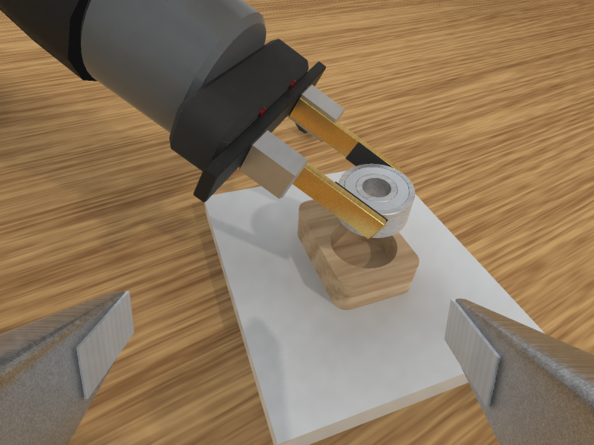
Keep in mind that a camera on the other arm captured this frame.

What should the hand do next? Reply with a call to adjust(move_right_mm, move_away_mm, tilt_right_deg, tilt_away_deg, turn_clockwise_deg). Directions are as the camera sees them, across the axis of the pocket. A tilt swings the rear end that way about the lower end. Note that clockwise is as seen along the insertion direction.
adjust(-0.3, 2.7, 1, 5, 0)
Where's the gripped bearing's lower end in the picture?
[371, 210]
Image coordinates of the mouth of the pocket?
[363, 242]
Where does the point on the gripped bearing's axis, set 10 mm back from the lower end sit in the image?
[374, 197]
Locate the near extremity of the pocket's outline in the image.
[358, 266]
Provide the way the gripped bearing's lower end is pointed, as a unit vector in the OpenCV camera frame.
[-0.01, 0.68, 0.74]
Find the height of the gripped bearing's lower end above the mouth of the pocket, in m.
0.0270
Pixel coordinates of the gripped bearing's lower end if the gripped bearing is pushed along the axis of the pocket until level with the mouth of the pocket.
[363, 246]
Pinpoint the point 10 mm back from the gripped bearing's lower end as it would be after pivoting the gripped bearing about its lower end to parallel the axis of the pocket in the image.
[375, 196]
